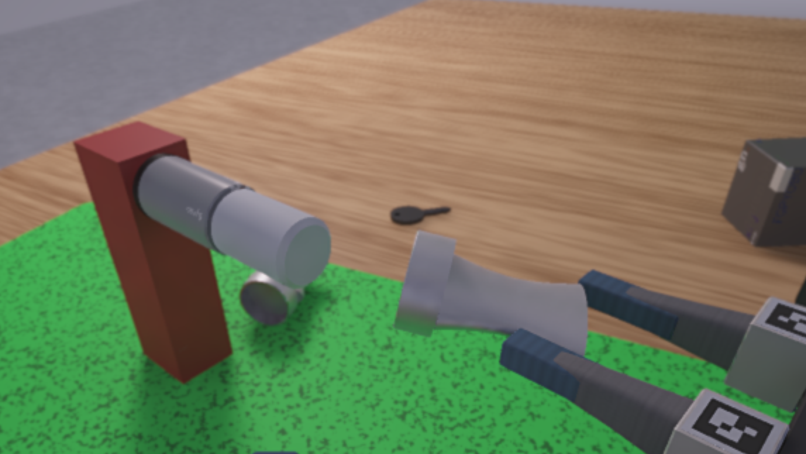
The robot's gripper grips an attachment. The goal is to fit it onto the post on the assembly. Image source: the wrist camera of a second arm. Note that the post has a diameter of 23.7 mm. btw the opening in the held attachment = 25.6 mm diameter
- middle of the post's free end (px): [308, 255]
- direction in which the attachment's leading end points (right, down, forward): [-0.97, -0.25, 0.07]
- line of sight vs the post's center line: 48°
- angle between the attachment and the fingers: 32°
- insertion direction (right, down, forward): [-0.73, -0.39, 0.56]
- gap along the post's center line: 35.8 mm
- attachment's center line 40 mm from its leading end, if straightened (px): [530, 335]
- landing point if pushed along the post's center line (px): [317, 240]
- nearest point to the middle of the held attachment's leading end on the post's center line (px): [395, 296]
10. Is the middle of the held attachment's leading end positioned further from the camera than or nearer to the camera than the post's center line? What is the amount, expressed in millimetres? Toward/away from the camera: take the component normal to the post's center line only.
further, 0.9 mm
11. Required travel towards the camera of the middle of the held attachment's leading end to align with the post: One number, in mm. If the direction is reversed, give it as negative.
0.9
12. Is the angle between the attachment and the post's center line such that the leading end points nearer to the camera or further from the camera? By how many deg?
nearer, 32°
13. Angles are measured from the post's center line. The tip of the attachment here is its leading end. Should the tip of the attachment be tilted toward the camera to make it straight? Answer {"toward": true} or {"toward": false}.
{"toward": false}
